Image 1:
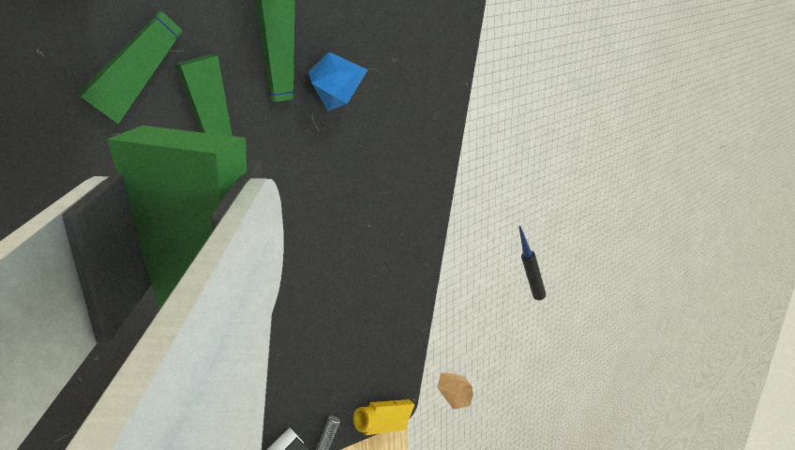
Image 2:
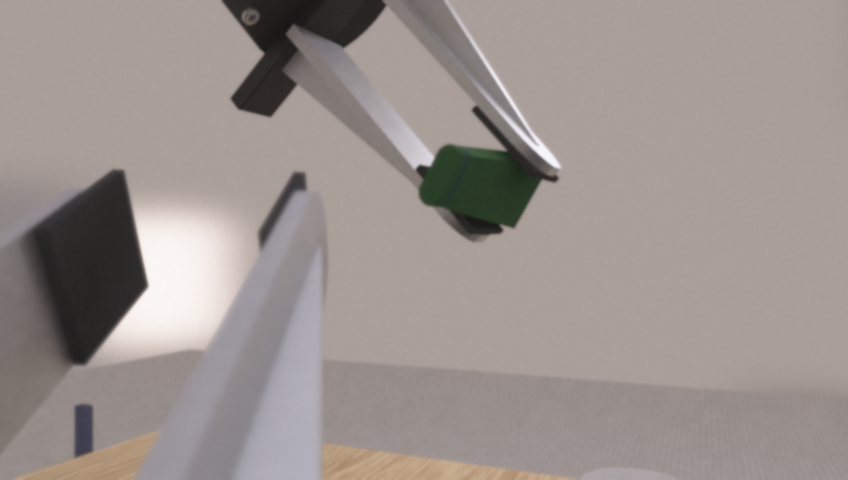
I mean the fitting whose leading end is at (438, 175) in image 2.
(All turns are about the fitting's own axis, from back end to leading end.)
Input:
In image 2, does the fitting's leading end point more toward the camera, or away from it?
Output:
Toward
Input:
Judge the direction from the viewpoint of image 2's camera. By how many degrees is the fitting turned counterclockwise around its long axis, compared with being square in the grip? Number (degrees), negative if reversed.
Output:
18
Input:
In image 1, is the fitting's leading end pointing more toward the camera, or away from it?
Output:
Away
